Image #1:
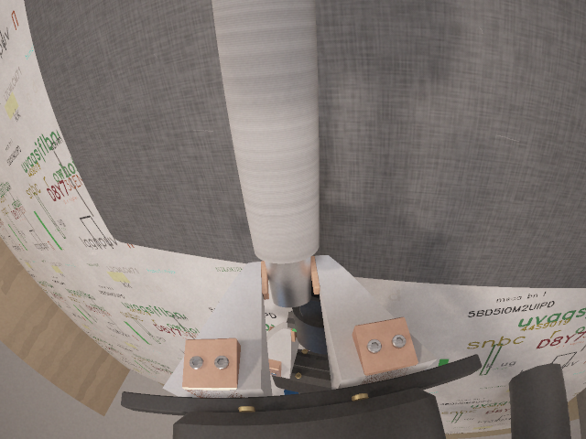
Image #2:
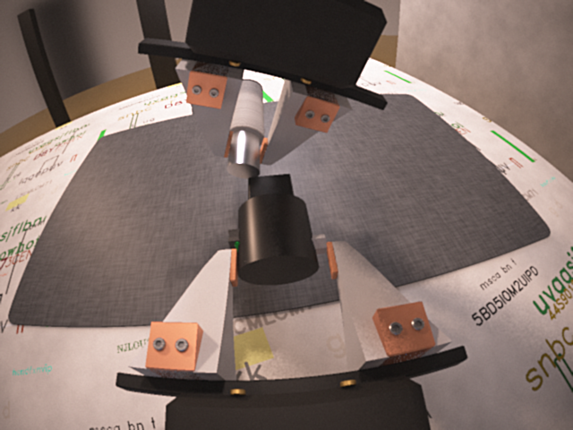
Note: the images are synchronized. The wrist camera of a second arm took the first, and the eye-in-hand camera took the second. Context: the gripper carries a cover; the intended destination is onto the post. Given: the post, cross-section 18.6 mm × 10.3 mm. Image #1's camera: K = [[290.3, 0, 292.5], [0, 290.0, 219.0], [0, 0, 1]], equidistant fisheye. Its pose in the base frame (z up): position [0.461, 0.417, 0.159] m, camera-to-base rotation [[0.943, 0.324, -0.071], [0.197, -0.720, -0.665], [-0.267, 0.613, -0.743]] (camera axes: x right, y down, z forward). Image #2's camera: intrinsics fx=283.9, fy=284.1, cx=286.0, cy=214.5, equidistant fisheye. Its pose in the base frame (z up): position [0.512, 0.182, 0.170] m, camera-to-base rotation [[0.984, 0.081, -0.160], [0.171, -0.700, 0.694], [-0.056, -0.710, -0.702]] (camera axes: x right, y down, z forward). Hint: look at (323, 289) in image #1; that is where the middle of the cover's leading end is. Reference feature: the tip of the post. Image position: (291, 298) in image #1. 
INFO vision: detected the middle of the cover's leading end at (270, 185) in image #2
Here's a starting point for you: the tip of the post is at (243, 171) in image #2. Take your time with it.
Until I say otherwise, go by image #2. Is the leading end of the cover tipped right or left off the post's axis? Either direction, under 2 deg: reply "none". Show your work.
Leading end at (270, 185)
50 mm back along its center line: (277, 259)
If it were straight, that would be at (274, 259)
The difference has a component of 2.5 px right
At about 2.26 px/mm, that's 2.5 / 2.26 = 1.1 mm
Its back end leans asin(1.1 / 50) = 1° that way, so its leading end points left
=> none
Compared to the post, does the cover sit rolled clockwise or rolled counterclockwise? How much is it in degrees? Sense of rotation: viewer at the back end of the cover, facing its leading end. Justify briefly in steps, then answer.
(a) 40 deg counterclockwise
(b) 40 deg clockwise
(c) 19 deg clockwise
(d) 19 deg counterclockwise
Across its leading end, its midline runs from (249, 187) to (290, 183)
Matched to the post, that would run from (249, 182) to (289, 188)
So it's rolled about 19° counterclockwise
=> d
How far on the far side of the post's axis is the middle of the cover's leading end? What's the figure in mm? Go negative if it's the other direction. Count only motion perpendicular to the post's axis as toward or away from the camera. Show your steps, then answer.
Image #2: leading end at (270, 185), post at (243, 171)
Image #1: leading end at (323, 289), post at (291, 298)
Let g be the gap along the axis, d the offset away from image #2's camera, and s the offset to the right in image #2
s ≈ 14.5 mm
In image #2 it looks 7.3 mm out along the axis: 0.61 g + 0.79 d - 0.06 s = 7.3
In image #1 it looks -2.8 mm out along the axis: 0.55 g - 0.81 d + 0.2 s = -2.8
Solving: g = 2.3 mm, d = 8.6 mm
=> 8.6
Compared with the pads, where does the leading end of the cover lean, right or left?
Left
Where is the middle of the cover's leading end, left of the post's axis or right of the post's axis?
Right
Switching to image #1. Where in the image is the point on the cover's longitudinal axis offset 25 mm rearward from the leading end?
(323, 314)
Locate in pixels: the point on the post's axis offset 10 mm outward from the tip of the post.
(293, 309)
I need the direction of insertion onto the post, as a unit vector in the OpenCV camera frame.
[-0.05, -0.76, -0.65]
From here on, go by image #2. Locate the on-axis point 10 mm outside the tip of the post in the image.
(243, 182)
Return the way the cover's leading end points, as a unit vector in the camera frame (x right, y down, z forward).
[-0.10, -0.73, 0.68]
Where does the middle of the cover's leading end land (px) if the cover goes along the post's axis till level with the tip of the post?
(269, 182)
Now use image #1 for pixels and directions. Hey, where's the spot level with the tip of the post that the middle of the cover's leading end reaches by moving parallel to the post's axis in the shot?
(323, 286)
